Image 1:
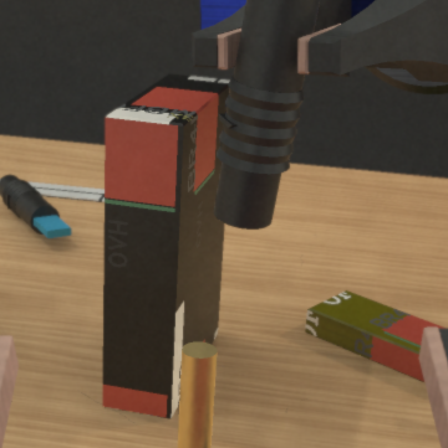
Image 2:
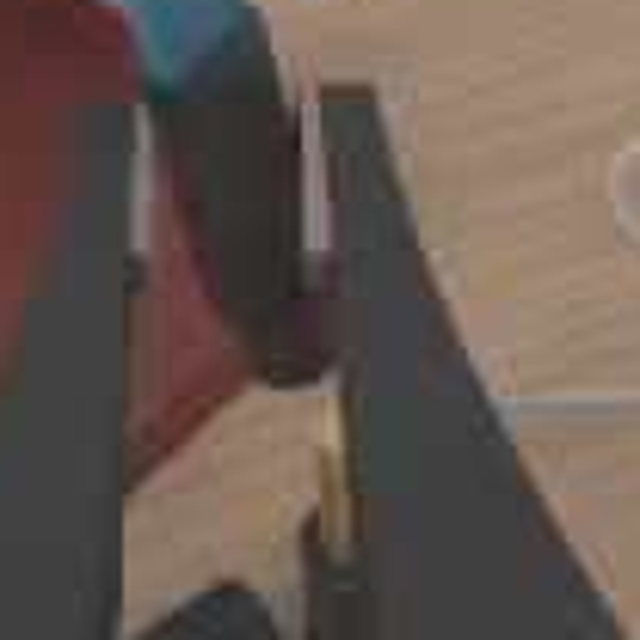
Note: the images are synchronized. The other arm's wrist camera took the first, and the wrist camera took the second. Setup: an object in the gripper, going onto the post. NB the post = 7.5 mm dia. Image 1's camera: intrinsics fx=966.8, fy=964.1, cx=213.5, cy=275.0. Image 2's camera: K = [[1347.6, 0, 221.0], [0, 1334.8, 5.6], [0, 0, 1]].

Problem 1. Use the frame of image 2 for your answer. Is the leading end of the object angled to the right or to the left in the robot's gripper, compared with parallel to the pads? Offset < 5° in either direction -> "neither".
right
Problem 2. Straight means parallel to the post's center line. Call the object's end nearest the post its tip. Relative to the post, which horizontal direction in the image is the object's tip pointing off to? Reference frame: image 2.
Right
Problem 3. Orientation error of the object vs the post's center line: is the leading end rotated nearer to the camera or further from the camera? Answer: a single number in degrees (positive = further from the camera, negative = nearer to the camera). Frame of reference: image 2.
0
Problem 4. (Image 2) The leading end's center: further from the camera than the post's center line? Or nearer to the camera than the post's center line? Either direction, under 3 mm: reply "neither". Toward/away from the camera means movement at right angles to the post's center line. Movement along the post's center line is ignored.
nearer
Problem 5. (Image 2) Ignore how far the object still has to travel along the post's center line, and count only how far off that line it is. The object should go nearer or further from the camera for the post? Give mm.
Further, 7 mm.
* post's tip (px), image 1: x=199, y=349
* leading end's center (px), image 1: x=242, y=217
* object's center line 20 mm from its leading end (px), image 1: x=259, y=125
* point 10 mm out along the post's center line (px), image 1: x=201, y=307
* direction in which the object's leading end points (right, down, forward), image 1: [-0.16, 0.89, 0.44]
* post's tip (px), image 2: x=338, y=427
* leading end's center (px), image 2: x=292, y=347
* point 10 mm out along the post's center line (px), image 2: x=334, y=384
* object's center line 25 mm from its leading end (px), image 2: x=248, y=208
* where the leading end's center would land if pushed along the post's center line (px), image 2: x=308, y=480
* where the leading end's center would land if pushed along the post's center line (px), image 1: x=233, y=341
